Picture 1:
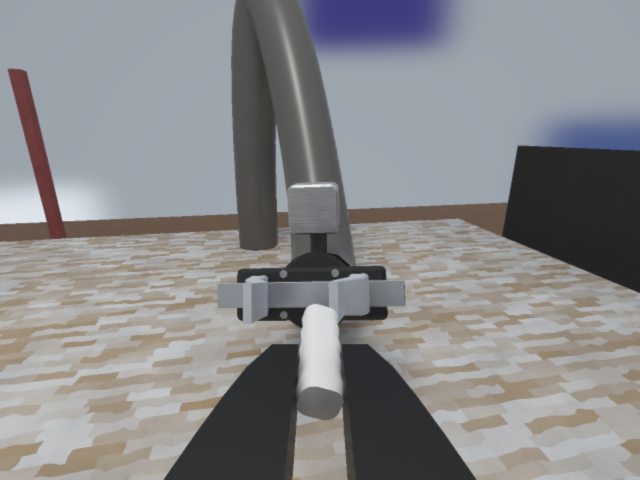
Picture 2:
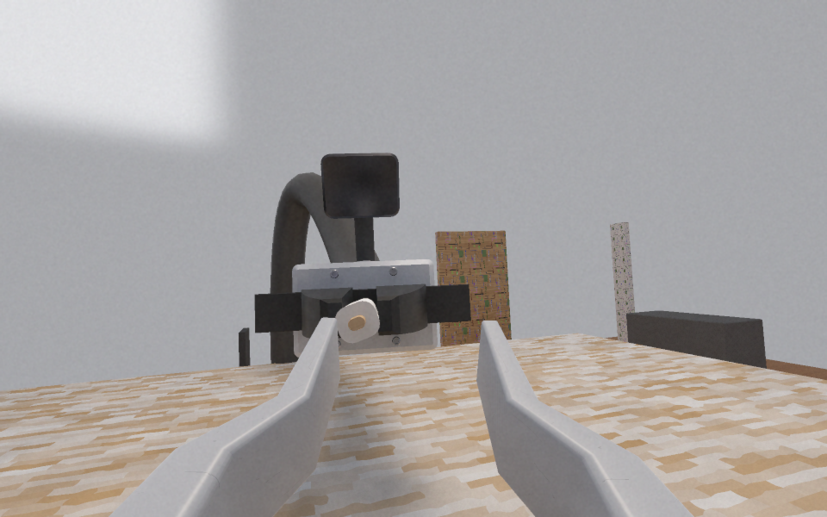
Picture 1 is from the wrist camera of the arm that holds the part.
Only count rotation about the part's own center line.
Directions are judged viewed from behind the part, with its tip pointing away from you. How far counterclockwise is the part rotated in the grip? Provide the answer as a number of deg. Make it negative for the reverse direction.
-19
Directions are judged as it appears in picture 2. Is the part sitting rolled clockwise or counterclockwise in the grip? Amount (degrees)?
counterclockwise, 19 deg
